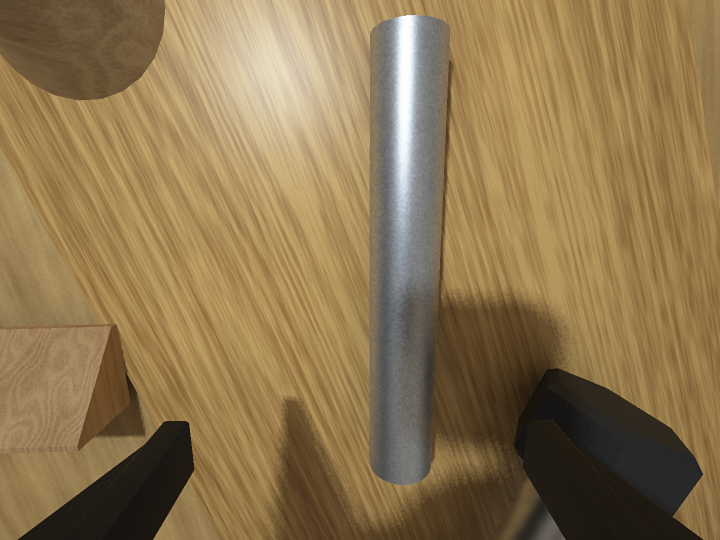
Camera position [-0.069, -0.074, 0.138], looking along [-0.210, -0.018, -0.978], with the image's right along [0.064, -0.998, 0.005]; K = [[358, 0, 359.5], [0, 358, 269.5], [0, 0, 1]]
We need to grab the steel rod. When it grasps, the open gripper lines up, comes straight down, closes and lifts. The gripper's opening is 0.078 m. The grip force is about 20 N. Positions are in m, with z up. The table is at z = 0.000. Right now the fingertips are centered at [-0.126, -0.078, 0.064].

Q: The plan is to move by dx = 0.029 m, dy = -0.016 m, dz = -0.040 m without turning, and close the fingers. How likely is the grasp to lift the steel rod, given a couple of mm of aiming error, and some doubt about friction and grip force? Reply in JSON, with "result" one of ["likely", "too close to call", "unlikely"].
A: {"result": "unlikely"}

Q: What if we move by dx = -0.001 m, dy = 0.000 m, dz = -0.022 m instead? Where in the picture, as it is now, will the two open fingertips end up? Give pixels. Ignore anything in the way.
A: [226, 397] and [490, 396]

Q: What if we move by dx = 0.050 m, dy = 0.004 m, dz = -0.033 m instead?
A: [223, 220] and [485, 219]

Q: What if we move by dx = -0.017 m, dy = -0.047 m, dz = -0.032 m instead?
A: [378, 432] and [611, 431]

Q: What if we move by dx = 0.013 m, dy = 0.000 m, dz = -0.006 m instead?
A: [201, 381] and [522, 380]
